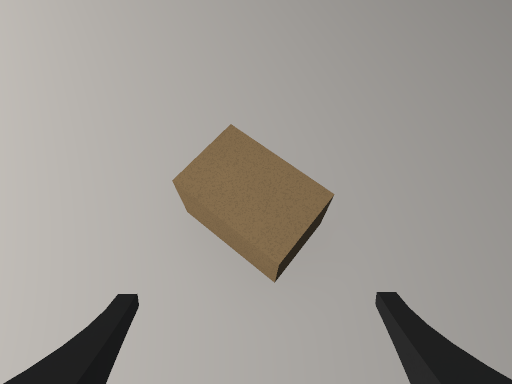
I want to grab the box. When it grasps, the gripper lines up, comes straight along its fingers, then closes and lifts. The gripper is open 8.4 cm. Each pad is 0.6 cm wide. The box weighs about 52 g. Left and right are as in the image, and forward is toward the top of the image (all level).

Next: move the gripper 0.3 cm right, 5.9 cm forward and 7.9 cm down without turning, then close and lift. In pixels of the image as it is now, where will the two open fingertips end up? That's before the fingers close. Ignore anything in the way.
(196, 222) and (327, 221)

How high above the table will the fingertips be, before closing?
2.3 cm

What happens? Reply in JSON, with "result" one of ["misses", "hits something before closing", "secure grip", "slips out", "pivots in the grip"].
{"result": "slips out"}
